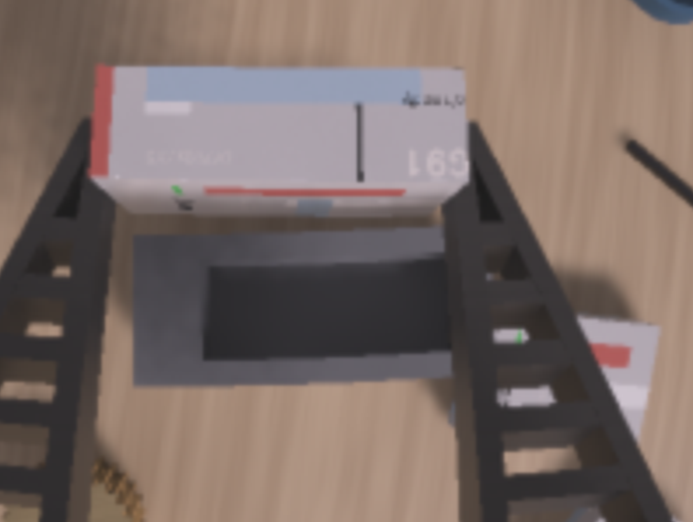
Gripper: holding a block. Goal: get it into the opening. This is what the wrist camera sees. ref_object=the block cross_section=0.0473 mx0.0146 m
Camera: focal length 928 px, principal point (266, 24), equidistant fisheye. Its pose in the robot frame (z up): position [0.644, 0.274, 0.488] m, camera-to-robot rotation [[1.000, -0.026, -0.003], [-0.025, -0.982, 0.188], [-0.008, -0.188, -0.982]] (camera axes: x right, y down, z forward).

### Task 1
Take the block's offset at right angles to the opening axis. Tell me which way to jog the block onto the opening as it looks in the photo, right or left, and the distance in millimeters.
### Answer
Right, 11.0 millimeters

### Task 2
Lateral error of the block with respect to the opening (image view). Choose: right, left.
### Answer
Left

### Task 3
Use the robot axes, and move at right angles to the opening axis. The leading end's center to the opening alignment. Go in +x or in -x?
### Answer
+x

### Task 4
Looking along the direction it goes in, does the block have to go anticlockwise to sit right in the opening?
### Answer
Yes

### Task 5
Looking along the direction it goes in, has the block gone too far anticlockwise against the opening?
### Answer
No

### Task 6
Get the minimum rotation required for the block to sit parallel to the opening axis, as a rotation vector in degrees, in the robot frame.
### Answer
[0, 0, 0]

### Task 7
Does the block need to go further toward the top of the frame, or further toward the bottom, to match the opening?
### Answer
Further toward the bottom

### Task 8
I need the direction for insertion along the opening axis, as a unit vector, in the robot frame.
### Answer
[0.00, -0.15, -0.99]

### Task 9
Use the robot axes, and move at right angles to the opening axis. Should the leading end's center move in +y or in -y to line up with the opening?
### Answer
-y

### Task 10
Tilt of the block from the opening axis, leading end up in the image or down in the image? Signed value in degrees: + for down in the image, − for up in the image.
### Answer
0.0

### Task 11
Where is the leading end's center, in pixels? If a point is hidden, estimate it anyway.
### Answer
(279, 170)

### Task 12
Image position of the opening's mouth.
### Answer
(332, 307)

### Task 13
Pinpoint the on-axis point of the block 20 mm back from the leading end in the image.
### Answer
(279, 144)

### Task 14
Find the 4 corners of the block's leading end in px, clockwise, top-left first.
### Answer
(134, 123), (425, 127), (427, 216), (129, 212)

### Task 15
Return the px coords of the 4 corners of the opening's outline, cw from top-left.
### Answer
(201, 260), (458, 251), (463, 350), (202, 360)

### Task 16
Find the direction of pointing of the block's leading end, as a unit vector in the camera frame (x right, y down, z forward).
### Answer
[0.01, 0.33, 0.94]

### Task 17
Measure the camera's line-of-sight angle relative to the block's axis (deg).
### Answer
10.3

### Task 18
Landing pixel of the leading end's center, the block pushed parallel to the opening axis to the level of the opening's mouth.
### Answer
(278, 211)
